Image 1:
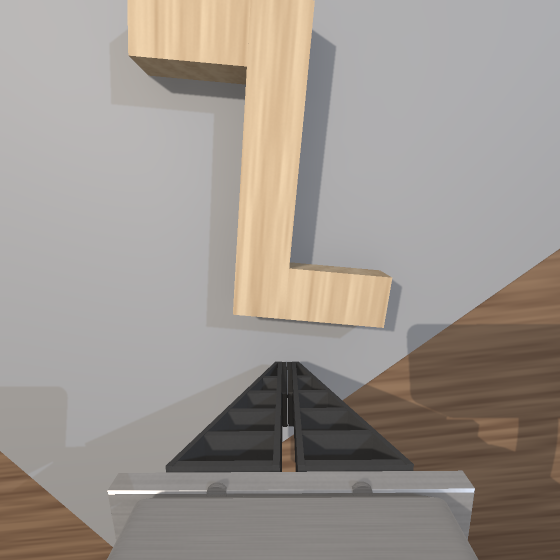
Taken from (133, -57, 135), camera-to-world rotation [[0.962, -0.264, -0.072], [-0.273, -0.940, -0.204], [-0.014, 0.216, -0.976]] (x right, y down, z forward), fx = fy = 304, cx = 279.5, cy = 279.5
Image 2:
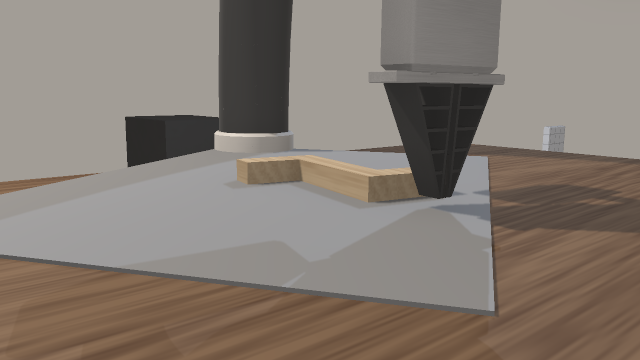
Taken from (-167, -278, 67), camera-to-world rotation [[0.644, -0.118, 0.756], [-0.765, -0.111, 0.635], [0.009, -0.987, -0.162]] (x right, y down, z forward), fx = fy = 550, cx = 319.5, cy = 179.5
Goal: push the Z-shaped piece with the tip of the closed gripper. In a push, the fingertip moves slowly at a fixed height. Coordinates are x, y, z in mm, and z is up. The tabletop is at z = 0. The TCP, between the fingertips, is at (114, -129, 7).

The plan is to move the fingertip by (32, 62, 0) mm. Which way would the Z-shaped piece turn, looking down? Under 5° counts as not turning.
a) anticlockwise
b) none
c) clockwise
a
